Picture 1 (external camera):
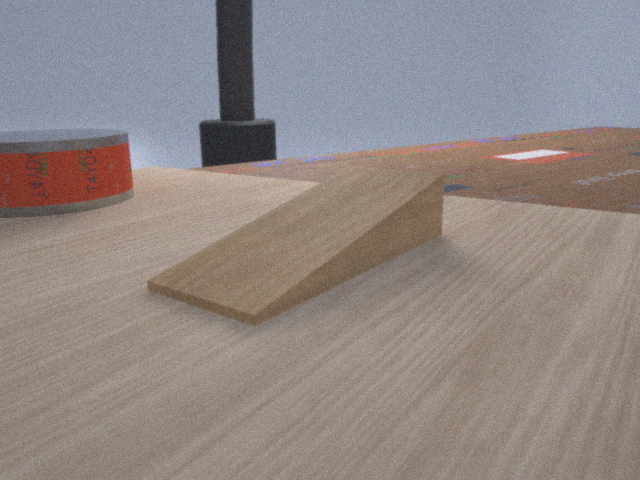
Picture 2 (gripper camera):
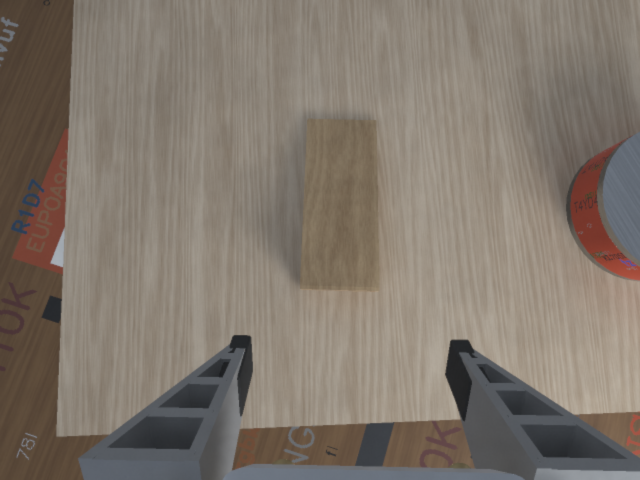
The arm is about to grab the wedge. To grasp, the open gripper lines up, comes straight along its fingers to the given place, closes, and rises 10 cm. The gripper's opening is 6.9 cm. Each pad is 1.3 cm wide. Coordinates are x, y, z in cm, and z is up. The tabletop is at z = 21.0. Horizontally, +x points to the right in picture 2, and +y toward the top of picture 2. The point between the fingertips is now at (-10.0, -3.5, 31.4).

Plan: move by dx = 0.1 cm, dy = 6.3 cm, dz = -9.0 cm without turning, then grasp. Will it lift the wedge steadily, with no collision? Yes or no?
Yes

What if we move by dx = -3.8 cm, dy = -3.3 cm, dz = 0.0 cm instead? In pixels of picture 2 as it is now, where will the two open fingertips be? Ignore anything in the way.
(141, 452) and (341, 456)

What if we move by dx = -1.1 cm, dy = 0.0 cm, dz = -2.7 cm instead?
(236, 345) and (401, 348)

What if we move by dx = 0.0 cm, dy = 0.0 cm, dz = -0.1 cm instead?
(253, 353) and (446, 356)
